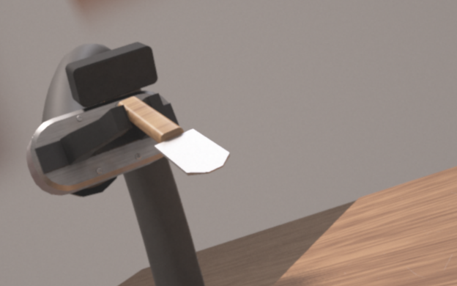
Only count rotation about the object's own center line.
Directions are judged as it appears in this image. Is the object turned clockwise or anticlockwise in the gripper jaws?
Anticlockwise
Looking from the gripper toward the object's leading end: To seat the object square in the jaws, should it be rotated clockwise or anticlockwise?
Anticlockwise
